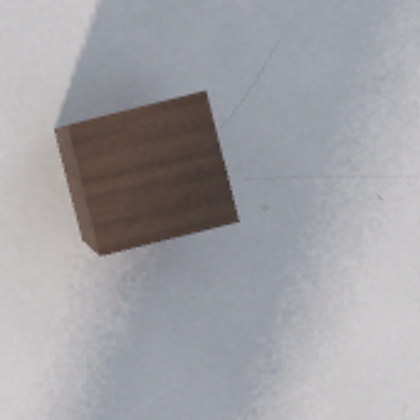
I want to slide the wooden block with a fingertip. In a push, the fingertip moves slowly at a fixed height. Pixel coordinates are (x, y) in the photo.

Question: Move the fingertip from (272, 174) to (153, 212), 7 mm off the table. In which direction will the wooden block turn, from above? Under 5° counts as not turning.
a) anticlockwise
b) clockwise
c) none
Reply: b
